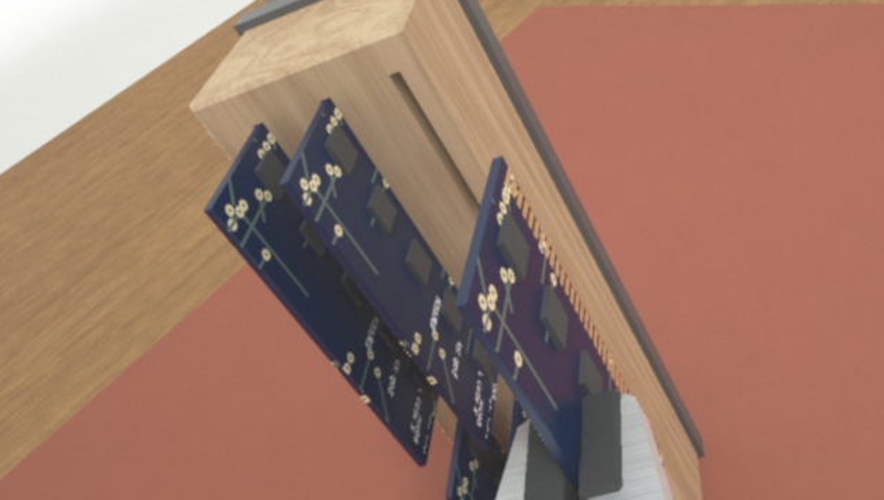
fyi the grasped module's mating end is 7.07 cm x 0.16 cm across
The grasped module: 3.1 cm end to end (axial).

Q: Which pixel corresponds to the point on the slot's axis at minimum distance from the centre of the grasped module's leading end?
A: [465, 332]
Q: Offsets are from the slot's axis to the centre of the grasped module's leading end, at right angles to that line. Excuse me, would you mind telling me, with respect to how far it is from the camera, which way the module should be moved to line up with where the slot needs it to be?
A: Farther from the camera
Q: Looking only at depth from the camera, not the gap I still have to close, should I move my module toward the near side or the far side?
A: Toward the far side.
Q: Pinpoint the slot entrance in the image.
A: [484, 221]
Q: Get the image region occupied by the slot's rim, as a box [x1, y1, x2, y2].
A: [391, 75, 558, 338]
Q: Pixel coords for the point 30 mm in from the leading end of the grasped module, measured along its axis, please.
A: [578, 481]
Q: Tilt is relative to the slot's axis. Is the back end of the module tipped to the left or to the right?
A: left
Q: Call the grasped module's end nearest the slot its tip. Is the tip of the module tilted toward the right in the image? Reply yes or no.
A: yes
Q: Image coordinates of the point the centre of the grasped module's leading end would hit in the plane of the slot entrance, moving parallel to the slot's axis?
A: [588, 213]
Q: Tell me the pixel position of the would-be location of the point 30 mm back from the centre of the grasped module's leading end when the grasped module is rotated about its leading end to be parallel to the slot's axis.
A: [587, 484]
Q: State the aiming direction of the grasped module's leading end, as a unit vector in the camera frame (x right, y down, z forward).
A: [0.04, -0.55, 0.83]
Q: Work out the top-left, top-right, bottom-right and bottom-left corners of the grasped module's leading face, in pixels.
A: [496, 165], [506, 162], [660, 448], [652, 449]
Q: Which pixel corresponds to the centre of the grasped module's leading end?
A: [588, 323]
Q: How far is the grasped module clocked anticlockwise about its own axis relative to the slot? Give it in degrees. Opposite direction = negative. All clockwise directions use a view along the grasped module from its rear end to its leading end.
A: 0
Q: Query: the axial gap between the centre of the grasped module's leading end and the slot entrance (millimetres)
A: 30 mm
